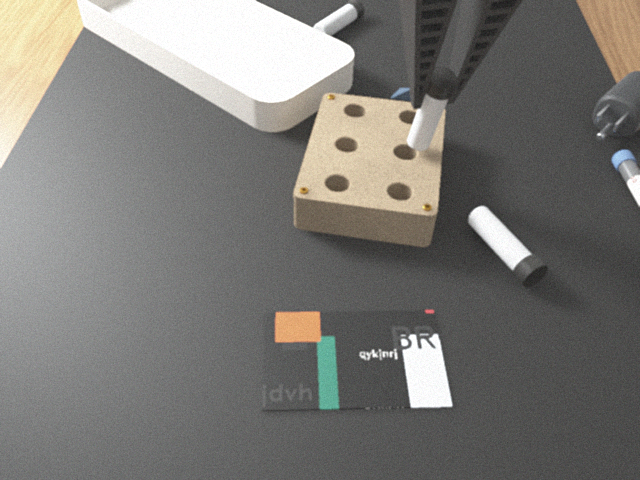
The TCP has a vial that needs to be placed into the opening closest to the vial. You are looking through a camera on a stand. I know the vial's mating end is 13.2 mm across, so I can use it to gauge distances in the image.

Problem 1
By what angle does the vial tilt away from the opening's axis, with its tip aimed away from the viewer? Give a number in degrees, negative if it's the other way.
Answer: +8
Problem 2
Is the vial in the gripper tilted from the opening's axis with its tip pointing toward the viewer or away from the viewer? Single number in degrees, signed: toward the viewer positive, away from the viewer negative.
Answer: -8
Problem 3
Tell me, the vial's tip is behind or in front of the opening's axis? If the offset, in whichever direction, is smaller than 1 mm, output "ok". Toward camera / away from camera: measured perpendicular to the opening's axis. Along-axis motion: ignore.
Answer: behind
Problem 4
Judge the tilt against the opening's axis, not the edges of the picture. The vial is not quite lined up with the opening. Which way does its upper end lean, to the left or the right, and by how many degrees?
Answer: To the right, 8°
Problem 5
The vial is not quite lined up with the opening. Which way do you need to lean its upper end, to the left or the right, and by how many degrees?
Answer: To the left, 8°
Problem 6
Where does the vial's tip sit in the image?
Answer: [418, 143]
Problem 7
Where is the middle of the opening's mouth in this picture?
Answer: [405, 151]
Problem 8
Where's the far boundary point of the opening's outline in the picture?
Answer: [406, 144]
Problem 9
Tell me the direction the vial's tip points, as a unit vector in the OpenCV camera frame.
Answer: [-0.13, 0.55, 0.83]
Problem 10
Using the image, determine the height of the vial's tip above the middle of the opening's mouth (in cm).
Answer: 0.49 cm
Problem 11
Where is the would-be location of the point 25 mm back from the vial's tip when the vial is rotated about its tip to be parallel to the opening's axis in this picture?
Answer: [424, 107]
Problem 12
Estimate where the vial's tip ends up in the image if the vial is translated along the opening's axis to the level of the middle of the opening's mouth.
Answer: [417, 149]
